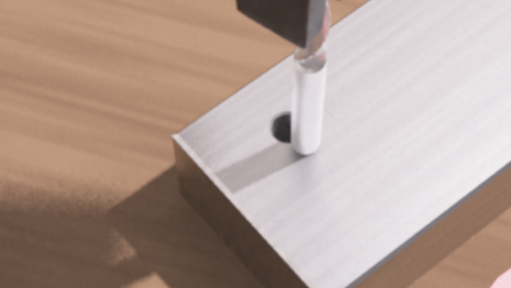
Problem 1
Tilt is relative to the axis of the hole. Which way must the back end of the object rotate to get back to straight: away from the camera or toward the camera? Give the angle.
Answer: Away from the camera, 9.8°

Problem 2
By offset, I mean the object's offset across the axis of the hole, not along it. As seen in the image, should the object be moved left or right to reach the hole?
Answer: Left

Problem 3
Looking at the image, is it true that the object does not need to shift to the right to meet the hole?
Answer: Yes

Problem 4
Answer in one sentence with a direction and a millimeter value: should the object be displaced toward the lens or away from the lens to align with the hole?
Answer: It should be displaced 2.7 mm away from the lens.

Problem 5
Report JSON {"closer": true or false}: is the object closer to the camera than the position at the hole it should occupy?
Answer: {"closer": true}

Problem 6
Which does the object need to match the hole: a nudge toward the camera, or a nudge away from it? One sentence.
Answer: It needs a nudge away from the camera.
